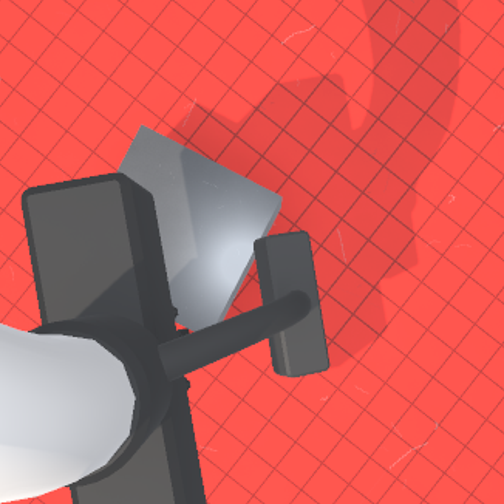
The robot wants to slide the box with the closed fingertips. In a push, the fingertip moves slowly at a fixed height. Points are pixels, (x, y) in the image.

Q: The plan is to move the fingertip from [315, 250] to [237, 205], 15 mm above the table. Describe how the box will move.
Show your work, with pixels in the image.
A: In the image, it goes mostly left.
The center of mass is at [181, 234].
The push's line passes above the center of mass.
Pushing left, above the center of mass, turns it counterclockwise.
Answer: It slides, and turns counterclockwise by about 25° (seen from above).
